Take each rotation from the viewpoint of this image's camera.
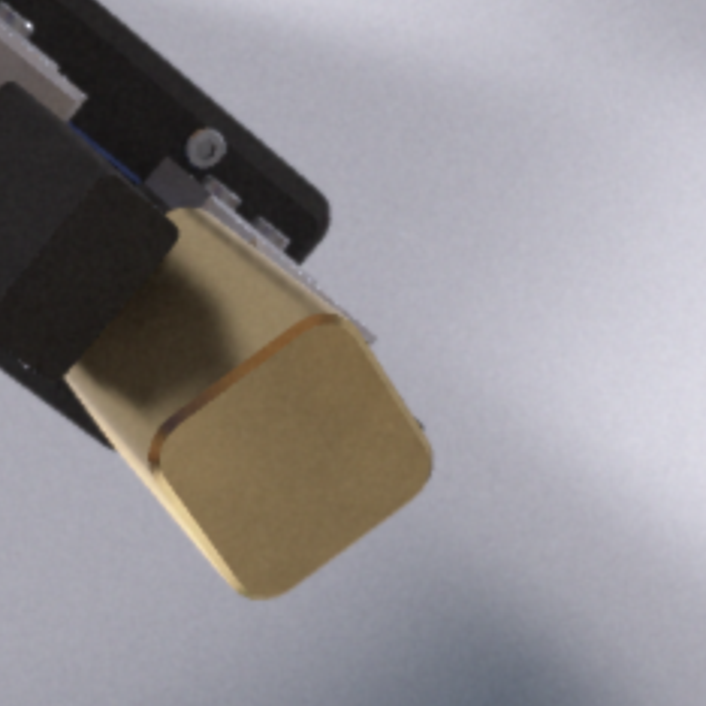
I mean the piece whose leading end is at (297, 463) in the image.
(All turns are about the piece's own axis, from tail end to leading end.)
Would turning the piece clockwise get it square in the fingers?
no
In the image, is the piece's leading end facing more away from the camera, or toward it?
toward
